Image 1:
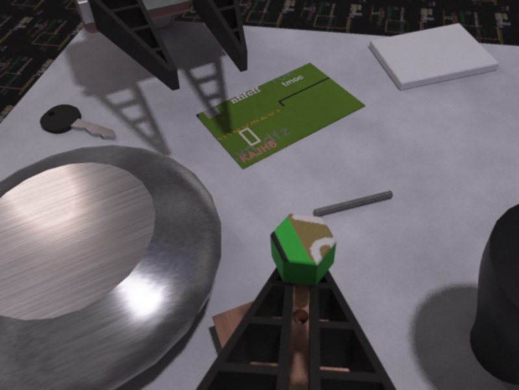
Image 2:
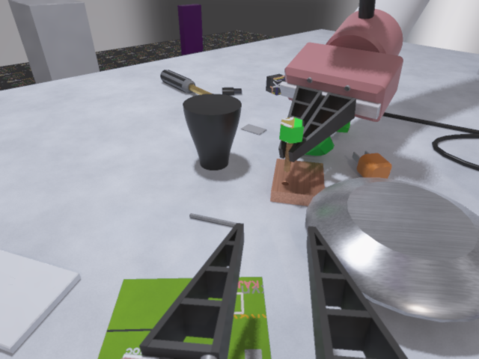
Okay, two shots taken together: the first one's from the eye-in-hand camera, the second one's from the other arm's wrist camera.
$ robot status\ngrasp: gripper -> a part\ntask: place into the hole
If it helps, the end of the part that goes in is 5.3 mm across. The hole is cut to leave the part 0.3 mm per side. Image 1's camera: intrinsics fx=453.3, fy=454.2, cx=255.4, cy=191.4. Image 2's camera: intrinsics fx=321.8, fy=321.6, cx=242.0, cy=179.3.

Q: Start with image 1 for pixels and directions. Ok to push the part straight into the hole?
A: Yes. It's lined up and straight, so slide it straight in.
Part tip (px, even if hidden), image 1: [301, 302]
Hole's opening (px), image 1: [300, 316]
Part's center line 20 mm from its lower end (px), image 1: [301, 275]
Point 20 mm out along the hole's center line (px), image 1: [301, 292]
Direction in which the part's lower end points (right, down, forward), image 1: [0.06, 0.63, 0.77]
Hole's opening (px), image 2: [285, 183]
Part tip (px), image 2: [286, 170]
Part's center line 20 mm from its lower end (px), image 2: [289, 149]
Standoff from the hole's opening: 12.3 mm
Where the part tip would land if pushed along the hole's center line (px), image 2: [285, 183]
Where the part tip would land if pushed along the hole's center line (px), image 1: [300, 316]

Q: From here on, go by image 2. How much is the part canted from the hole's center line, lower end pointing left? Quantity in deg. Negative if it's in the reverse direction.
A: 0

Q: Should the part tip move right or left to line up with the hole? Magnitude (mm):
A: 0.1 mm right
